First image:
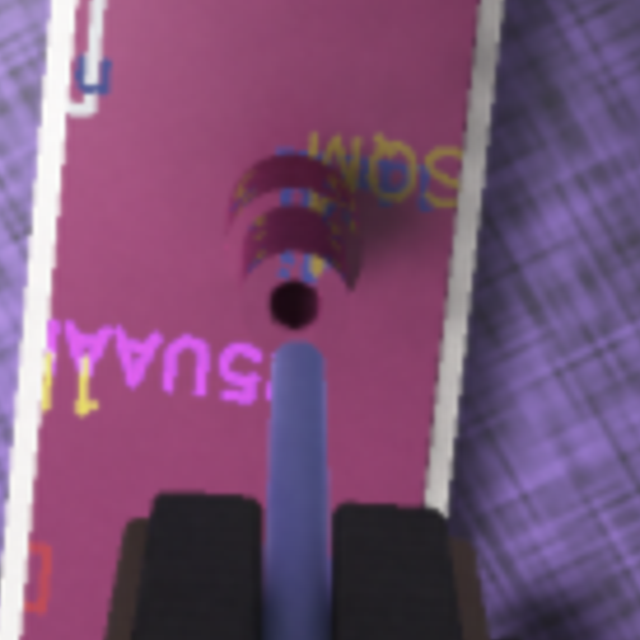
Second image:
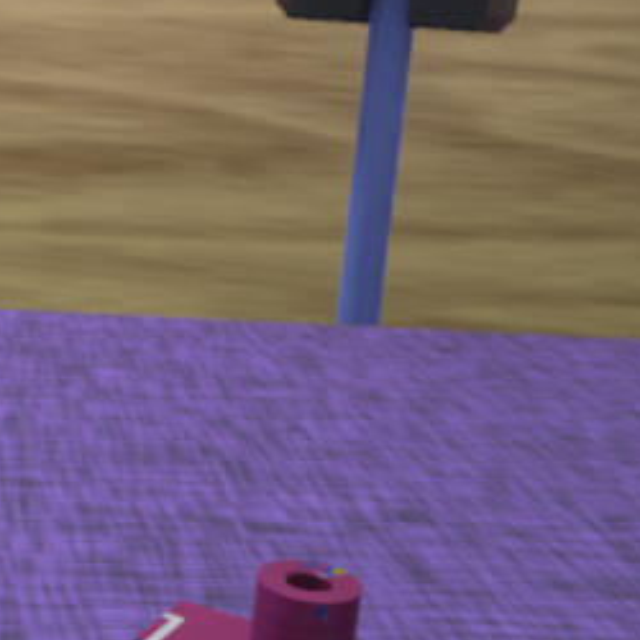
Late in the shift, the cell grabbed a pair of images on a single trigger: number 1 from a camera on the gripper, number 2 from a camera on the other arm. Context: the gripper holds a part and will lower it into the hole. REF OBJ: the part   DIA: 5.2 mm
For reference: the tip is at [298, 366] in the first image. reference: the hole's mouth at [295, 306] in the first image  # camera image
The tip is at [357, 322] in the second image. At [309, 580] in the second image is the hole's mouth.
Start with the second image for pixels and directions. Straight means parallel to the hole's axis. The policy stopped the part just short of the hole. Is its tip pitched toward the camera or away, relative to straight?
Its tip is pitched toward the camera.

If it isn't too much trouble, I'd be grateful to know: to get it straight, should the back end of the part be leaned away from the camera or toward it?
Toward

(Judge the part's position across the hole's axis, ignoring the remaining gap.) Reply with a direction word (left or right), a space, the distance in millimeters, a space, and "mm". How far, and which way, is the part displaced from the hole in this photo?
right 1.7 mm

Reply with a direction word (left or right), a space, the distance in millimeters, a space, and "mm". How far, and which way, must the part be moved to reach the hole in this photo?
left 1.7 mm

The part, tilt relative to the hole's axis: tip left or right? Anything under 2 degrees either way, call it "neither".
neither

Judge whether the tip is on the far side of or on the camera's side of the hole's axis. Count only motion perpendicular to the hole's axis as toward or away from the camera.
Far side

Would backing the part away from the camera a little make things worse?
Yes

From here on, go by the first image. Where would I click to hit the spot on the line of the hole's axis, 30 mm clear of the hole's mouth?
[299, 457]

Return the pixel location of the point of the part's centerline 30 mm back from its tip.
[297, 554]

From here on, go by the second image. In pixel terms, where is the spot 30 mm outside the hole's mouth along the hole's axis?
[340, 341]

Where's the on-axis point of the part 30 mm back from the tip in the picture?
[386, 71]

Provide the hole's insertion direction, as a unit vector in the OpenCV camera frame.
[-0.08, 0.96, 0.26]

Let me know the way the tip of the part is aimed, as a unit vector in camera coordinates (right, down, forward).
[-0.07, 0.97, 0.23]

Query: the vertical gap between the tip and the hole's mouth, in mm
30.5 mm

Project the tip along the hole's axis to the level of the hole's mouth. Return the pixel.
[326, 554]

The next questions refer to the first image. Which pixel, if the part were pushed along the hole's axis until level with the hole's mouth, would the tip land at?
[294, 226]

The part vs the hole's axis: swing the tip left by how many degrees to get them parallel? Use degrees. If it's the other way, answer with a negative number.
1

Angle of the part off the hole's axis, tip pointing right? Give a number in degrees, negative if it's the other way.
1
